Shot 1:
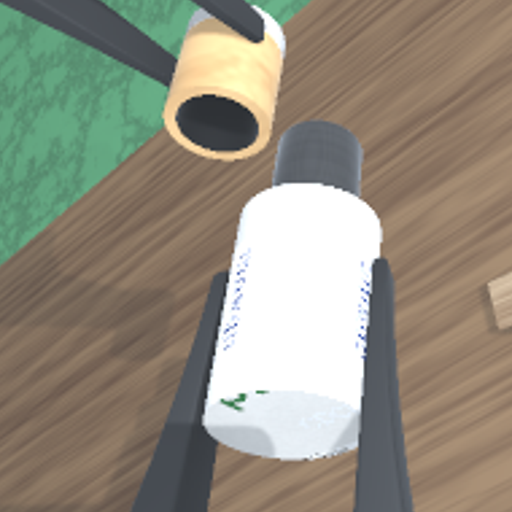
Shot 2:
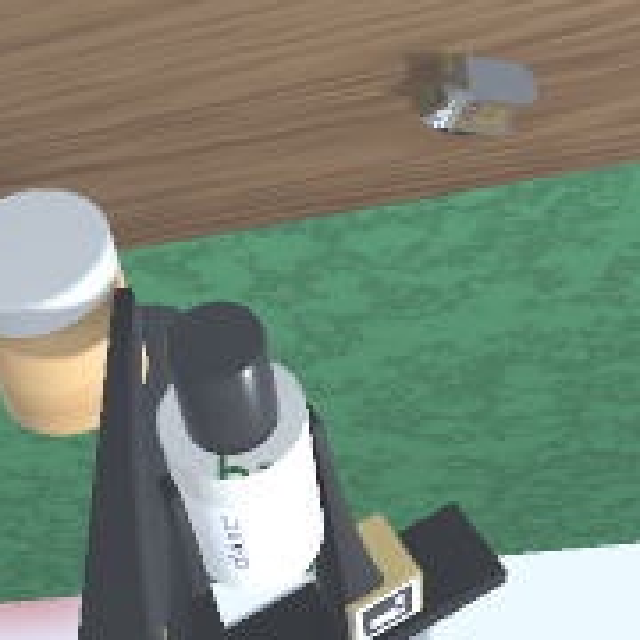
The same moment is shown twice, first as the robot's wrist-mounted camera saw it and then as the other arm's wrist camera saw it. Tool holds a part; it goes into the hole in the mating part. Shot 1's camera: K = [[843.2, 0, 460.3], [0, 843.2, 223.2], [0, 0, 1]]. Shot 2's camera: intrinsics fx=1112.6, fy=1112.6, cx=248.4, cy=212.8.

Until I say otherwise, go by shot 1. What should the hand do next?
Shift the part 19 mm to the left and 7 mm away from the viewer. Then guide it straight in.
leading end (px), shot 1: [320, 148]
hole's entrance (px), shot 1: [217, 124]
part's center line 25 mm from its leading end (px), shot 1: [307, 258]
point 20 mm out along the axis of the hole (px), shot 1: [199, 205]
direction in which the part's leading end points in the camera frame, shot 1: [-0.02, -0.79, 0.62]
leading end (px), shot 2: [214, 339]
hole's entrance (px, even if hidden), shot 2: [74, 372]
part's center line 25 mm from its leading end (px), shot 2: [236, 435]
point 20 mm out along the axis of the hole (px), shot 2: [105, 454]
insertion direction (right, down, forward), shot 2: [-0.12, -0.70, -0.70]
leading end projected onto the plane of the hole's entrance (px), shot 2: [206, 303]
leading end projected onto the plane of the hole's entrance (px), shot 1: [324, 117]
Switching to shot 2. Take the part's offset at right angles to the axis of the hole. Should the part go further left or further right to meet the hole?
left
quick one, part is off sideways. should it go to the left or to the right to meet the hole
to the left
